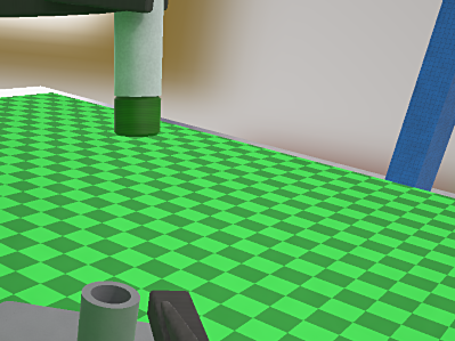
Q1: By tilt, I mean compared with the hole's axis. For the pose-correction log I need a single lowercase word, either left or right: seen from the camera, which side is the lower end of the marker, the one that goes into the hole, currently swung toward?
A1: right

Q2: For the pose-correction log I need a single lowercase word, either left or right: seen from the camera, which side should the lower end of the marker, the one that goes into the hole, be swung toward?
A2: left

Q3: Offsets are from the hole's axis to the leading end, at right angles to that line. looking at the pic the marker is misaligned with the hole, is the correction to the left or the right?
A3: to the left

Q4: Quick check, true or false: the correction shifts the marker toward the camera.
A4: False

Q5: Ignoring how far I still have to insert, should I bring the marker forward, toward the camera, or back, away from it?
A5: I should bring it back.

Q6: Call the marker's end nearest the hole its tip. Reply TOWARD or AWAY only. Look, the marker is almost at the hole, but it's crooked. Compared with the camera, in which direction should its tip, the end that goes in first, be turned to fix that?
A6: AWAY
